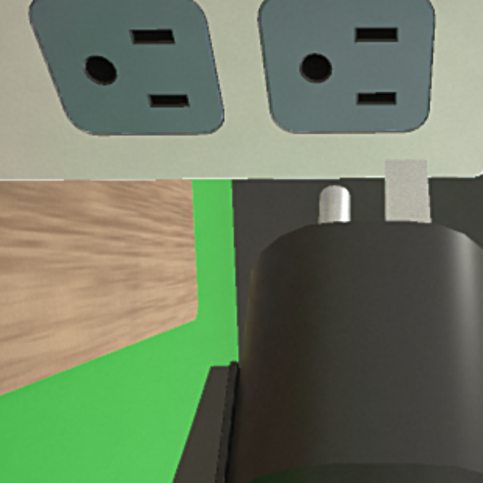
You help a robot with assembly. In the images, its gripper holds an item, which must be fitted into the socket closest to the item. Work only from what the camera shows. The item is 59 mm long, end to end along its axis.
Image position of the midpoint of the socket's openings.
(348, 68)

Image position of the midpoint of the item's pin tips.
(371, 195)

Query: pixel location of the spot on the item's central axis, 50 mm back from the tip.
(374, 471)

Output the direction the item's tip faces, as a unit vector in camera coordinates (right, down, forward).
[0.00, -0.83, 0.56]

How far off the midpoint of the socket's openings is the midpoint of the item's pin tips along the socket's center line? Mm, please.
32.2 mm

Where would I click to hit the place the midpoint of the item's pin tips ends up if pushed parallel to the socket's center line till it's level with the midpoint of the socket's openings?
(371, 74)

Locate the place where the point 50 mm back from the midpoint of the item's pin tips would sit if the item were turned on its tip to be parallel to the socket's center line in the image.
(373, 472)

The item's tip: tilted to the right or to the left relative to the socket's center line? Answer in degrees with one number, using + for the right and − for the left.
0

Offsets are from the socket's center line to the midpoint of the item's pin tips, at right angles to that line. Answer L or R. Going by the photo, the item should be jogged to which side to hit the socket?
L

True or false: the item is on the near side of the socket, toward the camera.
False

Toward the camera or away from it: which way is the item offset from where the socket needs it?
Away
